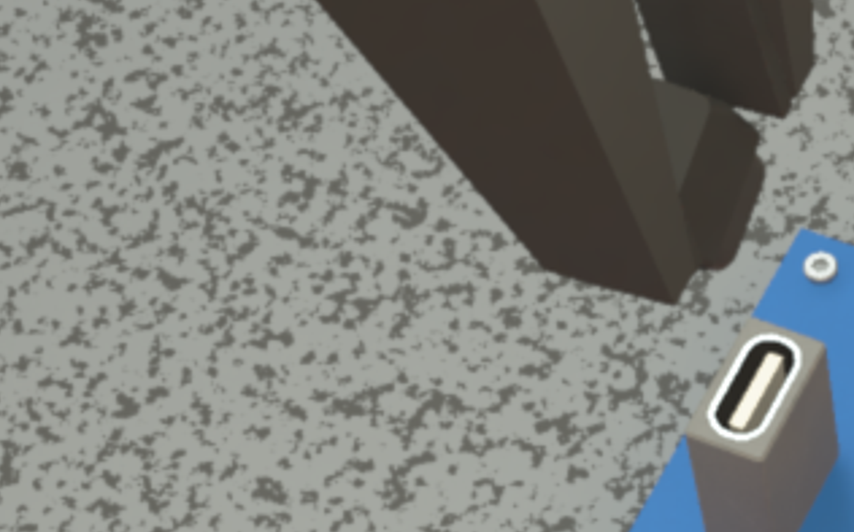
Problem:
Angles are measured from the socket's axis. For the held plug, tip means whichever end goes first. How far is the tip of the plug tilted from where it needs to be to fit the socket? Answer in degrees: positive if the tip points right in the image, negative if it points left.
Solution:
+13°

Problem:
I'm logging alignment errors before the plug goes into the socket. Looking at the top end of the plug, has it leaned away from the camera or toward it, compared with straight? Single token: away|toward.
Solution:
toward

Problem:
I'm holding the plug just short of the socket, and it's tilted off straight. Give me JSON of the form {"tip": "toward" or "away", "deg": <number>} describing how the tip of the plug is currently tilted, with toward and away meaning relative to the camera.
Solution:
{"tip": "away", "deg": 23}

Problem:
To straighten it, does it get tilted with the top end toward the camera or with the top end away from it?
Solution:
Top away

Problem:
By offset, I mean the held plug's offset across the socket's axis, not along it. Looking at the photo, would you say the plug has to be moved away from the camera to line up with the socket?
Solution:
Yes

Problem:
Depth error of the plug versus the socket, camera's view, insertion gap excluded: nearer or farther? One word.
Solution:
nearer

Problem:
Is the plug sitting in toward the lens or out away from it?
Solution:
in
